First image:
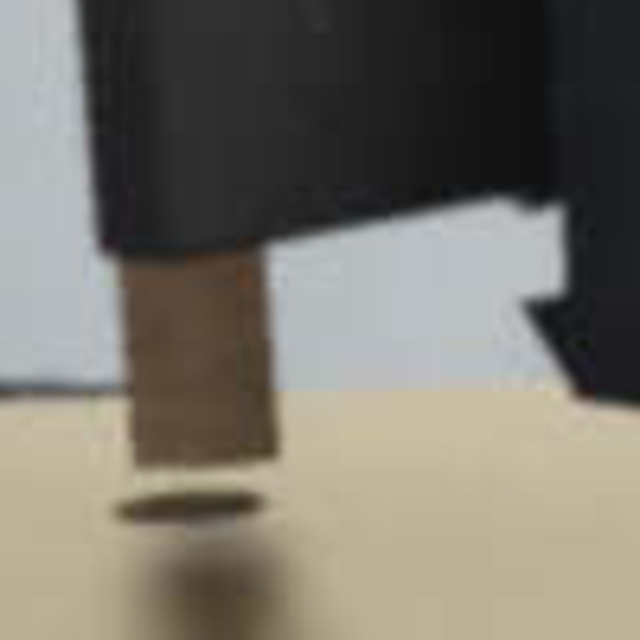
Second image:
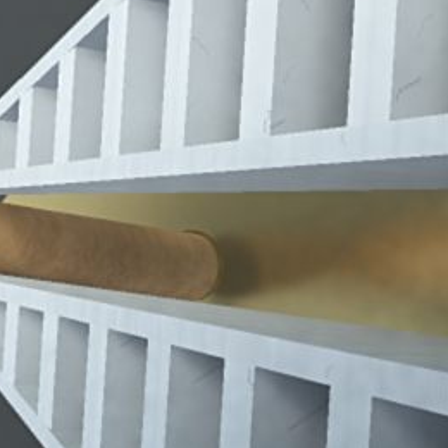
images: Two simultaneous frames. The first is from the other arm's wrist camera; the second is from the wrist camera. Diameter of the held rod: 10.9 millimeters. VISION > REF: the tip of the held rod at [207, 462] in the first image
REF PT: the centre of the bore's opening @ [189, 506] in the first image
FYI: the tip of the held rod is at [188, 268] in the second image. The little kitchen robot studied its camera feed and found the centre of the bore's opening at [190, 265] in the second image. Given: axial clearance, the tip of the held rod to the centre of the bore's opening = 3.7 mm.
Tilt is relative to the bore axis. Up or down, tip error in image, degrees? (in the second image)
Down 5°

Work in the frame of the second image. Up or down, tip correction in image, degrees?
Up 5°

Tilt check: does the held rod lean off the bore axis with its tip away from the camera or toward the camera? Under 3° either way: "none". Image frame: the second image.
Toward

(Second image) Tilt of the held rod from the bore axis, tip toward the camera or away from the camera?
Toward

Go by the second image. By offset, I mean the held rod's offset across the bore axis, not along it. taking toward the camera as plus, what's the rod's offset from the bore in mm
+3 mm

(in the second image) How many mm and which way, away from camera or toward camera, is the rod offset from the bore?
3 mm toward the camera.
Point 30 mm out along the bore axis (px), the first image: [156, 97]
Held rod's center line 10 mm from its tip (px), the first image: [196, 324]
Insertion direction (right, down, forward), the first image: [0.05, 0.97, 0.25]
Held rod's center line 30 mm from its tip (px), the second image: [15, 241]
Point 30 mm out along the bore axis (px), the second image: [34, 257]
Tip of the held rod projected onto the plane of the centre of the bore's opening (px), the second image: [206, 269]
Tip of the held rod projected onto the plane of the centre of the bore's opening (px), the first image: [210, 512]

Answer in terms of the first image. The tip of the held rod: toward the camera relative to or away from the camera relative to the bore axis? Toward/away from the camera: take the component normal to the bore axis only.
Toward
